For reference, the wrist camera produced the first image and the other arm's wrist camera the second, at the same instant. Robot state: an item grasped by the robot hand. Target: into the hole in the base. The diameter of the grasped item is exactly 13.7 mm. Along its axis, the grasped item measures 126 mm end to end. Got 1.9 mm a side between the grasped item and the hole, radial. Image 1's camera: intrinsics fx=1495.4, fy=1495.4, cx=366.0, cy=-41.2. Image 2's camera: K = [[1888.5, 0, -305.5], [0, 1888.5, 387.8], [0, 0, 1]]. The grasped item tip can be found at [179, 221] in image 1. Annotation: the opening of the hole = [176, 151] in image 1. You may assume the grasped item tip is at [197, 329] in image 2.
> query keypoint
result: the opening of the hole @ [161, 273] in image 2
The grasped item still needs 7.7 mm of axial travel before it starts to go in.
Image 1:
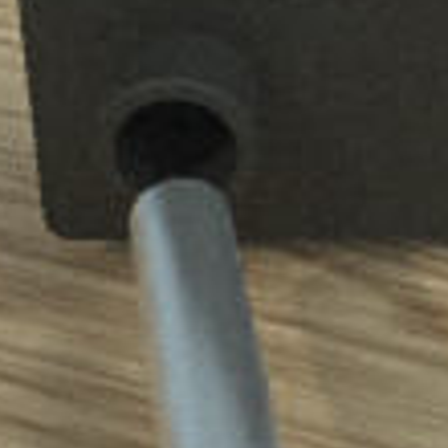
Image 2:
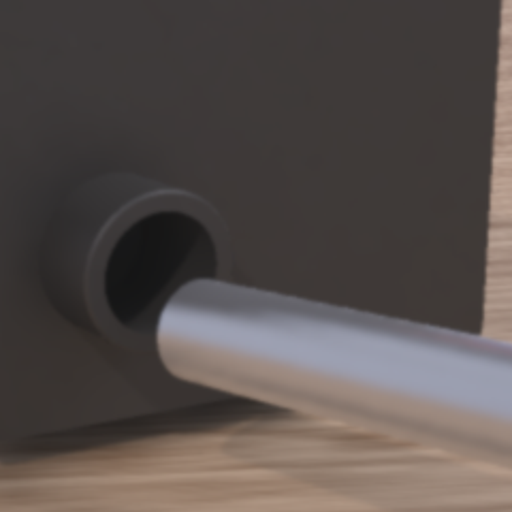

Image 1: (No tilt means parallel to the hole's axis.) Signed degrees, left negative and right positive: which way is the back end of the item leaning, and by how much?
+11°

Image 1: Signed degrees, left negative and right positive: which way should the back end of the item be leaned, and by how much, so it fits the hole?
-11°

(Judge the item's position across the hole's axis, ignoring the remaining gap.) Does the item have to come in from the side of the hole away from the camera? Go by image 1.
Yes

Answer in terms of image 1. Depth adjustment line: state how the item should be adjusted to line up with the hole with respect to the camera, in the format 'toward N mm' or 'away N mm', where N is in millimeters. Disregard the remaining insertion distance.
toward 6 mm

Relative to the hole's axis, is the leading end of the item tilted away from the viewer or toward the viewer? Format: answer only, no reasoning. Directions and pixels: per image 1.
away

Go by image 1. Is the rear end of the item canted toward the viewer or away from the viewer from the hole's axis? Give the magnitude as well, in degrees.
toward, 5°

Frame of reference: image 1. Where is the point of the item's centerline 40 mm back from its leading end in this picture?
[215, 419]

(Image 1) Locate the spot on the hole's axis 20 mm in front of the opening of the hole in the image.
[160, 240]

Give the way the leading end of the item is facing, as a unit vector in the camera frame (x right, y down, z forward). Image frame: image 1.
[-0.21, -0.40, 0.89]

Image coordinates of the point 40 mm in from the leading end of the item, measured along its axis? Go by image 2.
[440, 388]

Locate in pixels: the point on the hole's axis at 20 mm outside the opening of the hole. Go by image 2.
[243, 309]

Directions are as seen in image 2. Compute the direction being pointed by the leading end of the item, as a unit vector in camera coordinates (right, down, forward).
[-0.48, -0.20, 0.85]

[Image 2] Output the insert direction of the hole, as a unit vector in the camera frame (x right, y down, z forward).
[-0.30, -0.28, 0.91]

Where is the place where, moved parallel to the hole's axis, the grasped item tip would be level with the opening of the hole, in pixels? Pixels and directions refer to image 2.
[166, 315]

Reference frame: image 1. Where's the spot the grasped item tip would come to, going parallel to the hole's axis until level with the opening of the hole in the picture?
[185, 188]
